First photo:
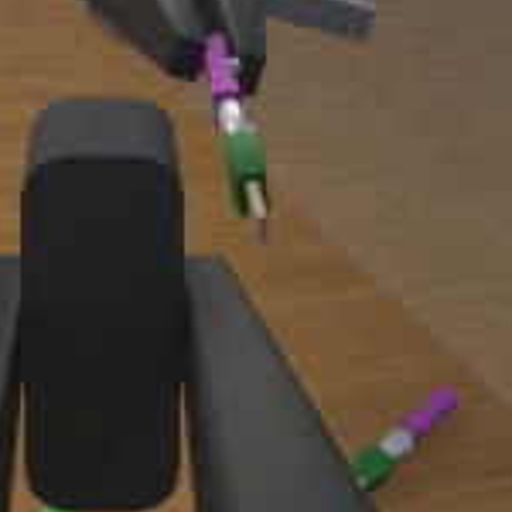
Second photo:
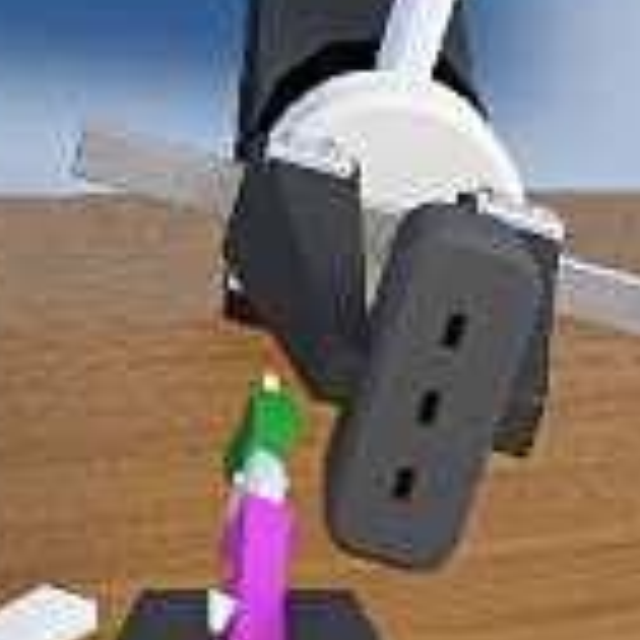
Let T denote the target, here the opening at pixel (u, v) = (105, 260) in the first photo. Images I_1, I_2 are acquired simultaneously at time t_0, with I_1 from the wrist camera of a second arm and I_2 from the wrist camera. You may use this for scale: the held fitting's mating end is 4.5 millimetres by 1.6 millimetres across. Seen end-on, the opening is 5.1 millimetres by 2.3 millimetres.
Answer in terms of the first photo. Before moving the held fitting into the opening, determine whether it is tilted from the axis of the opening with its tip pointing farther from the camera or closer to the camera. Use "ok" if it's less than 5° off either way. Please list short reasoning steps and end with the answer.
Tip at (262, 229)
50 mm back along its center line: (226, 102)
If it were straight, that would be at (226, 102)
The difference has a component of 0.2 px farther from the camera
At about 4.71 px/mm, that's 0.2 / 4.71 = 0.0 mm
Its back end leans asin(0.0 / 50) = 0° that way
=> ok

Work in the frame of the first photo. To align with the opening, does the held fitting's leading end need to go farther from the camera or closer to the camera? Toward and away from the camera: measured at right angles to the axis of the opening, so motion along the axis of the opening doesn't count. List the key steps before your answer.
The first photo: tip at (262, 229), opening at (105, 260)
The second photo: tip at (264, 388), opening at (428, 409)
Let g be the gap along the axis, d the offset away from the first photo's camera, and s the offset to the right in the first photo
s ≈ 23.8 mm
In the first photo it looks 4.5 mm out along the axis: 0.51 g - 0.85 d + 0.12 s = 4.5
In the second photo it looks -7.5 mm out along the axis: 0.35 g + 0.74 d - 0.58 s = -7.5
Solving: g = 9.7 mm, d = 3.9 mm
=> closer

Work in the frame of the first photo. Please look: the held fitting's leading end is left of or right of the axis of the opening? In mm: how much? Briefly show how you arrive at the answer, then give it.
Tip at (262, 229), opening at (105, 260)
Gap along the axis ≈ 9.7 mm
Pushed straight in, it lands at (272, 262)
Its miss has a component of 164.4 px right
Scale that way ≈ 6.9 px/mm
Offset = 164.4 / 6.9 = 23.8 mm
=> right, 23.8 mm
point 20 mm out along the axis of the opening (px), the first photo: (105, 195)
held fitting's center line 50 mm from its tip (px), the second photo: (254, 542)
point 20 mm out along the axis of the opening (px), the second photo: (440, 461)
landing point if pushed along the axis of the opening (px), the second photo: (265, 365)
